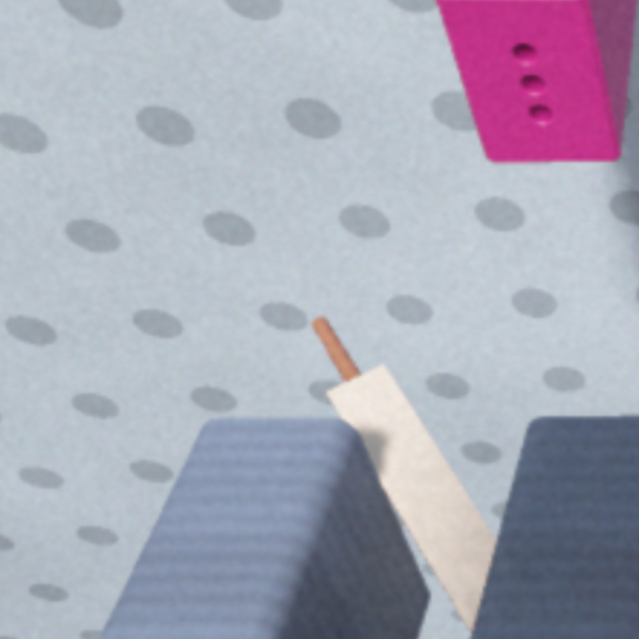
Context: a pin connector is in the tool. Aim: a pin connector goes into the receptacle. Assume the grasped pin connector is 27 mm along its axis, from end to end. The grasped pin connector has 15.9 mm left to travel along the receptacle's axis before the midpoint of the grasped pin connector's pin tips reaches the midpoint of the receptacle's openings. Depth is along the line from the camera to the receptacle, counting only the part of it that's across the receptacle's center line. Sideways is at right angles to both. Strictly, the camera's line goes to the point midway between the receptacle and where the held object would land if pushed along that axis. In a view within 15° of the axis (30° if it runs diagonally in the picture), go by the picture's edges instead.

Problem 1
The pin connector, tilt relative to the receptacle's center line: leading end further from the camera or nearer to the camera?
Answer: Further

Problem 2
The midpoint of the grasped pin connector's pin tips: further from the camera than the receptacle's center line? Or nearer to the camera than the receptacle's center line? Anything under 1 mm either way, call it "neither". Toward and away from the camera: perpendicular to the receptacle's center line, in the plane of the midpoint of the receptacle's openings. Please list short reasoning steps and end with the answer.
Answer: Leading end at [334, 349], receptacle at [533, 85]
Gap along the axis ≈ 15.9 mm
Pushed straight in, it lands at [376, 173]
Its miss has a component of 125.3 px further from the camera
Scale that way ≈ 10.63 px/mm
Offset = 125.3 / 10.63 = 11.8 mm
Answer: Further

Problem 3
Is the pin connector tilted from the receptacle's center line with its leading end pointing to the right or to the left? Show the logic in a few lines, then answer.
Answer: Leading end at [334, 349]
20 mm back along its center line: [469, 566]
If it were straight, that would be at [266, 625]
The difference has a component of 186.4 px to the right
At about 18.95 px/mm, that's 186.4 / 18.95 = 9.8 mm
Its rear end leans asin(9.8 / 20) = 29° that way, so its leading end points to the left
Answer: Left

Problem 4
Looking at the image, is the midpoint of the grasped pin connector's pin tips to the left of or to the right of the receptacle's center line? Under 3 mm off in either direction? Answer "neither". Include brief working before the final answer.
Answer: Leading end at [334, 349], receptacle at [533, 85]
Gap along the axis ≈ 15.9 mm
Pushed straight in, it lands at [376, 173]
Its miss has a component of 135.8 px to the left
Scale that way ≈ 15.74 px/mm
Offset = 135.8 / 15.74 = 8.6 mm
Answer: Left
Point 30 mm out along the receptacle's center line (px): [473, 453]
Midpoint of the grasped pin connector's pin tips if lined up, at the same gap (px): [504, 262]
